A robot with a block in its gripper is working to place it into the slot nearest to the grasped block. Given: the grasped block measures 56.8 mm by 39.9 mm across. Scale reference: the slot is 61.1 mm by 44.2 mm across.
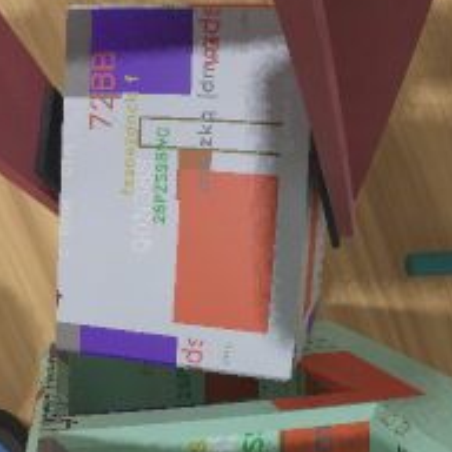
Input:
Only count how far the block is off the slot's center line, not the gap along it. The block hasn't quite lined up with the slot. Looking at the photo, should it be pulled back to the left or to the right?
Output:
It should be pulled back to the left.

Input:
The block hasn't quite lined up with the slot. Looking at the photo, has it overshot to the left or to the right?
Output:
It has overshot to the right.

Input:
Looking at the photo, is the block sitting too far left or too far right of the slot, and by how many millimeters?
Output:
Too far right, 4.9 mm

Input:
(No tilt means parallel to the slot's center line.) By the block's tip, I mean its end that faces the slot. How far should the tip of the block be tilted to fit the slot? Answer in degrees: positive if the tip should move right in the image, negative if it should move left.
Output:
+7°

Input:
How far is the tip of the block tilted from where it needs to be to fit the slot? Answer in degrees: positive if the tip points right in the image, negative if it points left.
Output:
-7°

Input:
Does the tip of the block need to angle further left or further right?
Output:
Further right

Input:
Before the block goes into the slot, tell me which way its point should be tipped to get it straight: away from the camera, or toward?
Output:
Toward

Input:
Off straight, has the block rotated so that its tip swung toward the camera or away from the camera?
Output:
Away from the camera

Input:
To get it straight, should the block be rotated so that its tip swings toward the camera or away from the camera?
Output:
Toward the camera

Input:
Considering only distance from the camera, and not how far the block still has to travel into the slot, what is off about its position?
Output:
It is too far from the camera

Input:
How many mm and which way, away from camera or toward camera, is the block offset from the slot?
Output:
3.7 mm away from the camera.
